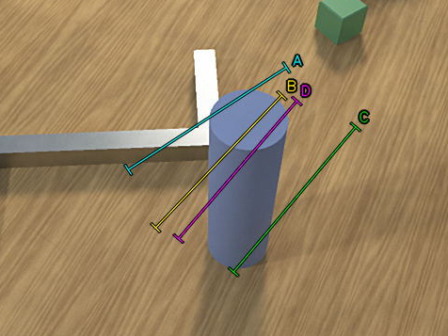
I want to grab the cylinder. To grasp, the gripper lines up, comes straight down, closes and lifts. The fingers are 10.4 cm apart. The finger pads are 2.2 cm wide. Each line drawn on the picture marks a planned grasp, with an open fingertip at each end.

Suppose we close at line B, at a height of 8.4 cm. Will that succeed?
Yes
